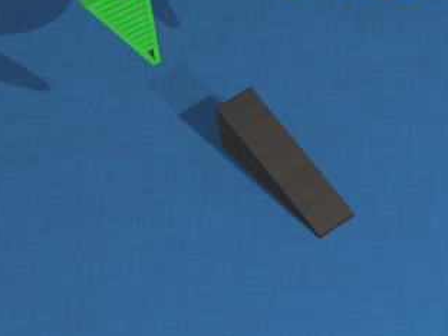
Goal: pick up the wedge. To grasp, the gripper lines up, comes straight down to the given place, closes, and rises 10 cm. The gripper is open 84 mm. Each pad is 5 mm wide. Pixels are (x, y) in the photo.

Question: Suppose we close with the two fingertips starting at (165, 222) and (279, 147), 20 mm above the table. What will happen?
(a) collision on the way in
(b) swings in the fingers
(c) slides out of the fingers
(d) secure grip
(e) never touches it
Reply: a
